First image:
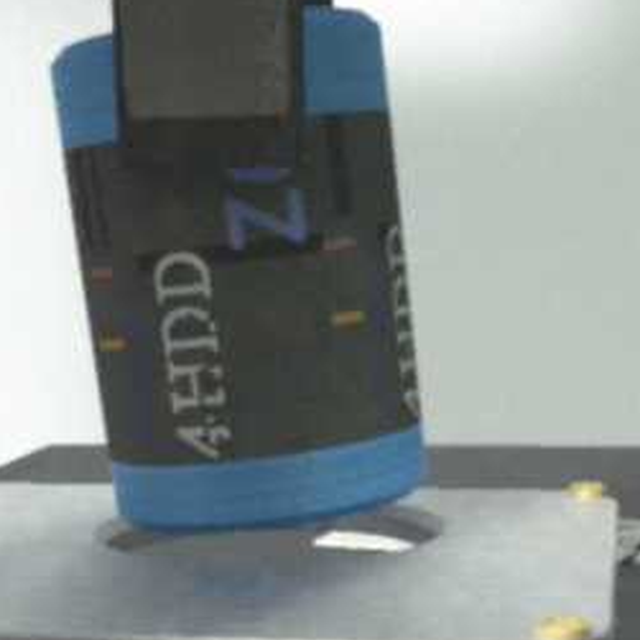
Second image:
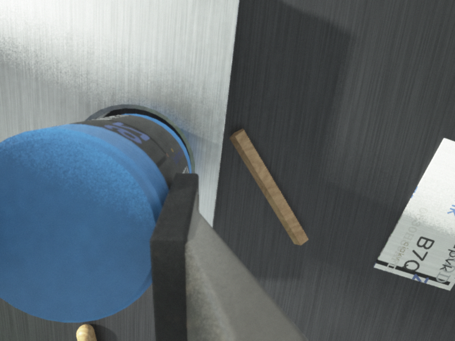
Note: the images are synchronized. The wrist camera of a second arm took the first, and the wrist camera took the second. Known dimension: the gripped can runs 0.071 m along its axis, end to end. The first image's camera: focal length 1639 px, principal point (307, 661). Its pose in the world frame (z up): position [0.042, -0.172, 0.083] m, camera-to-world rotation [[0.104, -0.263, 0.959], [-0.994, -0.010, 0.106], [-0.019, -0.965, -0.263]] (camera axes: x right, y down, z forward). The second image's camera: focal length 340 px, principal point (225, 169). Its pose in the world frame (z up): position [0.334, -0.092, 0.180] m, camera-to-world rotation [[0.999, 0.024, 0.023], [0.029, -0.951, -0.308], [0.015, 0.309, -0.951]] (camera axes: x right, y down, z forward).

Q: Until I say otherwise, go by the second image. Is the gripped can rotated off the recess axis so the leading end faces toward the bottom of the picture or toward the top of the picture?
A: down
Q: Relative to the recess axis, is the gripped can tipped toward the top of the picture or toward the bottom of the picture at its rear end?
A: up
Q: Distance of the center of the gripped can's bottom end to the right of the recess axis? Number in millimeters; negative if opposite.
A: +2.1
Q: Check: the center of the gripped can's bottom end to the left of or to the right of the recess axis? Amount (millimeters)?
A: right, 2.1 mm
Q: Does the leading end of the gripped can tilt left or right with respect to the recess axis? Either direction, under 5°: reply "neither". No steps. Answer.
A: neither
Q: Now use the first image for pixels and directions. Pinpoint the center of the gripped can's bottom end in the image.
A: (273, 502)
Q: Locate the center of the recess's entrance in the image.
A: (270, 526)
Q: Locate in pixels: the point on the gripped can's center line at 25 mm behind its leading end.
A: (253, 344)
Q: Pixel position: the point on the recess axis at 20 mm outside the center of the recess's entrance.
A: (267, 399)
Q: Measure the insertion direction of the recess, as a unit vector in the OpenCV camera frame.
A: [0.02, 0.96, 0.26]
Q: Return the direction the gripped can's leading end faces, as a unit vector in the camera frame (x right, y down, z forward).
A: [0.12, 0.96, 0.26]
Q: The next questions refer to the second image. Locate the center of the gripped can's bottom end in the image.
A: (135, 170)
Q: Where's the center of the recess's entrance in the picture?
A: (132, 167)
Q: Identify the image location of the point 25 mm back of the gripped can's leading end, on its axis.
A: (117, 185)
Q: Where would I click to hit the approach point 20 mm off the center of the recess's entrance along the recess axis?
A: (119, 183)
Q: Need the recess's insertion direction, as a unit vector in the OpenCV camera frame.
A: [-0.01, -0.31, 0.95]
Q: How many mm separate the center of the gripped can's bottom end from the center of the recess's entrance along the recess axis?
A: 3.4 mm
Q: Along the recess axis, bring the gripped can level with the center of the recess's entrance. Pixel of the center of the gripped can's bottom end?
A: (137, 168)
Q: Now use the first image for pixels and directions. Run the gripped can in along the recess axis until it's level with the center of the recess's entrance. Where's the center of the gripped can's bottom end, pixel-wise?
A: (274, 523)
